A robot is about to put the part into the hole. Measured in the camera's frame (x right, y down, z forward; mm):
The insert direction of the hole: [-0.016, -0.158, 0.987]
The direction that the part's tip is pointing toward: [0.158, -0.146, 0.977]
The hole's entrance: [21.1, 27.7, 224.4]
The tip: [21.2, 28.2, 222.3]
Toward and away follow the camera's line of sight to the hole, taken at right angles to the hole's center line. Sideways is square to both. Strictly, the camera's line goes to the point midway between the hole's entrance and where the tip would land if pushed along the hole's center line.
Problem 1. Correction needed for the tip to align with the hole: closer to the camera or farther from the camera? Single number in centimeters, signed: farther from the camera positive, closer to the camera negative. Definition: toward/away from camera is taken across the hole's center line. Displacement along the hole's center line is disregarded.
-0.02
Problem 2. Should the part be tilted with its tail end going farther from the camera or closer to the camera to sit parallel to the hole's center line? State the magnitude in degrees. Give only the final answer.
farther, 4°
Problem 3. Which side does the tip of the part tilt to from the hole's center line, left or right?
right
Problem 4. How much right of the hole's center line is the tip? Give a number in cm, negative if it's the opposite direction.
0.00
